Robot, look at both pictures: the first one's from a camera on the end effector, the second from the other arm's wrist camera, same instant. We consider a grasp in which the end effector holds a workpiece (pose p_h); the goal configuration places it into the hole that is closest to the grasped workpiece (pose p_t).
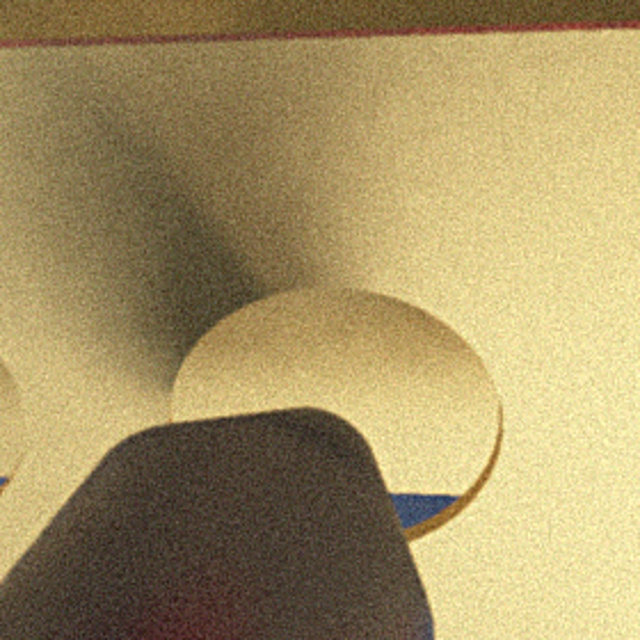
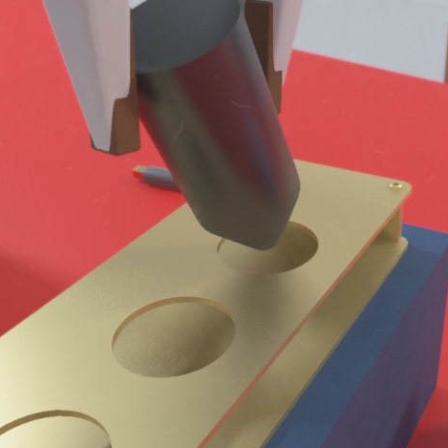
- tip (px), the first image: (320, 456)
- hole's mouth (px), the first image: (332, 427)
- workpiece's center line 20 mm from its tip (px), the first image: (239, 595)
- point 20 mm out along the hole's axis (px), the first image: (343, 578)
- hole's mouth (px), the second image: (267, 245)
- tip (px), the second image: (265, 236)
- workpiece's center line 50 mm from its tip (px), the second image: (207, 107)
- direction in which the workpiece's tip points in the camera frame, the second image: [0.22, 0.57, 0.79]
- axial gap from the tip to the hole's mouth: 4.1 mm
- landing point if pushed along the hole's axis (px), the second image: (266, 247)
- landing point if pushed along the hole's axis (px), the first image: (318, 429)
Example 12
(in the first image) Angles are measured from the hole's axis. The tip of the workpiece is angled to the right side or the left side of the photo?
It is angled to the right side.
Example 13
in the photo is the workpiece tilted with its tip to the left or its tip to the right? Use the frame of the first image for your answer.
right
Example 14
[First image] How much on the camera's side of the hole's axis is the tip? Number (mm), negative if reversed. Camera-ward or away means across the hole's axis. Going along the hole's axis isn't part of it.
-0.2
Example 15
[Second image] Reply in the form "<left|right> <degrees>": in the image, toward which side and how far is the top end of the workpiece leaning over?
left 13
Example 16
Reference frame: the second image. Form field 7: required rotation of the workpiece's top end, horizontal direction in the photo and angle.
Right, 13°
